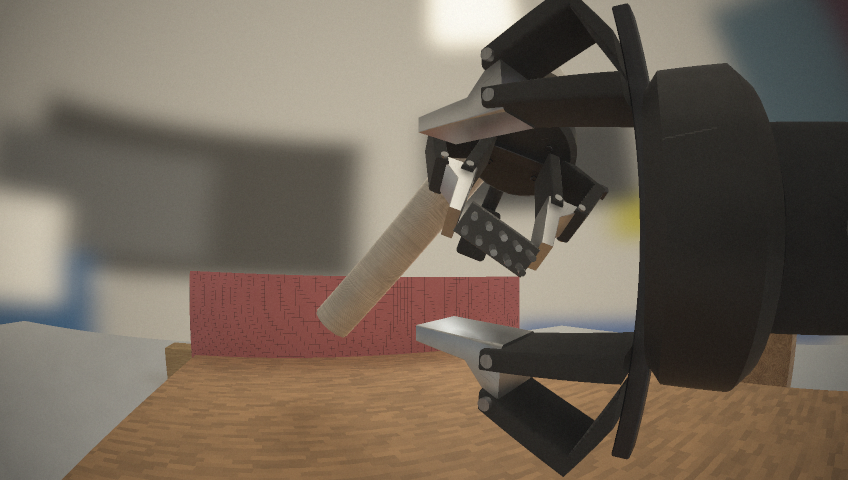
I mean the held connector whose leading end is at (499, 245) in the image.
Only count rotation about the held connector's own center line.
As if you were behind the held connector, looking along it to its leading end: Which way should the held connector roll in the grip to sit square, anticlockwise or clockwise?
clockwise

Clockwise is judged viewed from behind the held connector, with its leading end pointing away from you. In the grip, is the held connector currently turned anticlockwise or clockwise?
anticlockwise
